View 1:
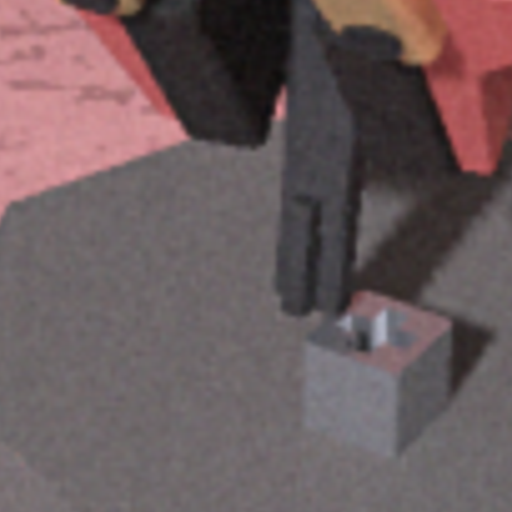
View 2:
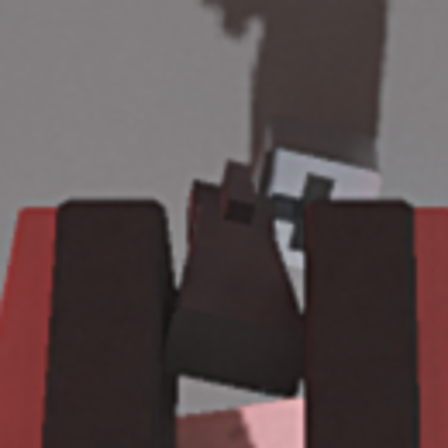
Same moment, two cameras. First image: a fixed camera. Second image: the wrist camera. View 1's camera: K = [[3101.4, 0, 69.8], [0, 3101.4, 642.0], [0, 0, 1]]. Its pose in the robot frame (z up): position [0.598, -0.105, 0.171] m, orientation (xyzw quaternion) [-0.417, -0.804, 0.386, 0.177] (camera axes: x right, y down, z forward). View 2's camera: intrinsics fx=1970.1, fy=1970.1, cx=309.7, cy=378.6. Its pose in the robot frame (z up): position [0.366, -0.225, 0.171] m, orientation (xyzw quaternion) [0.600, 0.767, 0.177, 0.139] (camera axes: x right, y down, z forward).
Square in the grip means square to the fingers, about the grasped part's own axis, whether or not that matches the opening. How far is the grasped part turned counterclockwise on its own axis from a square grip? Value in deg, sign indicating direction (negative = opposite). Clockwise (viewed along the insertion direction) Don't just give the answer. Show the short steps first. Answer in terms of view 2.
Across its tip, its midline runs from x=190, y=189 to x=269, y=208
Square in the fingers, that would run from x=188, y=199 to x=271, y=198
So it's rolled about 14° clockwise
So: -14
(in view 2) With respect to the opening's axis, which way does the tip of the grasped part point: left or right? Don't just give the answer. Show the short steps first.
Tip at x=230, y=199
30 mm back along its center line: x=236, y=344
If it were straight, that would be at x=212, y=371
The difference has a component of 22.7 px right
At about 16.16 px/mm, that's 22.7 / 16.16 = 1.4 mm
Its back end leans asin(1.4 / 30) = 3° that way, so its tip points left
So: Left
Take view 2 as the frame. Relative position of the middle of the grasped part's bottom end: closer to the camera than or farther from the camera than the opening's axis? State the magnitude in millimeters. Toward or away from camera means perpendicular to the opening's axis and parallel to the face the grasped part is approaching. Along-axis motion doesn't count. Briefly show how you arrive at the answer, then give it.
View 2: tip at x=230, y=199, opening at x=311, y=214
View 1: tip at x=311, y=300, opening at x=378, y=330
Let g be the gap along the axis, d the offset away from view 2's camera, and s the offset to the right in view 2
s ≈ -6.2 mm
In view 2 it looks -1.2 mm out along the axis: 0.36 g + 0.93 d + 0.05 s = -1.2
In view 1 it looks 2.3 mm out along the axis: 0.83 g - 0.53 d - 0.19 s = 2.3
Solving: g = 0.6 mm, d = -1.2 mm
So: Closer, 1.2 mm
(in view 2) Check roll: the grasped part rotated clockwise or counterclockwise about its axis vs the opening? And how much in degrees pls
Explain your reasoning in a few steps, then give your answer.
Across its tip, its midline runs from x=190, y=189 to x=269, y=208
Matched to the opening, that would run from x=189, y=190 to x=269, y=208
So it's rolled about 1° clockwise
So: Clockwise, 1 deg
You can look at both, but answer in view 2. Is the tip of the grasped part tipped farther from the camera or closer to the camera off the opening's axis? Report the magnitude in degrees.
Farther, 4 deg
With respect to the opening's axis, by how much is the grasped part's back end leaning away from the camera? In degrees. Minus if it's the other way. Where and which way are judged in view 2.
-4
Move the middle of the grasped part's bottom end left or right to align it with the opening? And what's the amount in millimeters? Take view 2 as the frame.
Right, 6.2 mm
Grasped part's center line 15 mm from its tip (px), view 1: x=326, y=136
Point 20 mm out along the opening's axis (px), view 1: x=385, y=112
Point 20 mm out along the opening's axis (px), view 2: x=311, y=322
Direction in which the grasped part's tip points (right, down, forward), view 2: [-0.05, -0.38, 0.92]
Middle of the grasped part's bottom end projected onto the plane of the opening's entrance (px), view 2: x=230, y=196
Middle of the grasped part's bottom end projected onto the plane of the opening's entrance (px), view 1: x=311, y=307
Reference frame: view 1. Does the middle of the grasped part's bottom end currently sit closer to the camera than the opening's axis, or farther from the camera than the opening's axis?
Farther
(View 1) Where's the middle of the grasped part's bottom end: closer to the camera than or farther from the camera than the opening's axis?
Farther
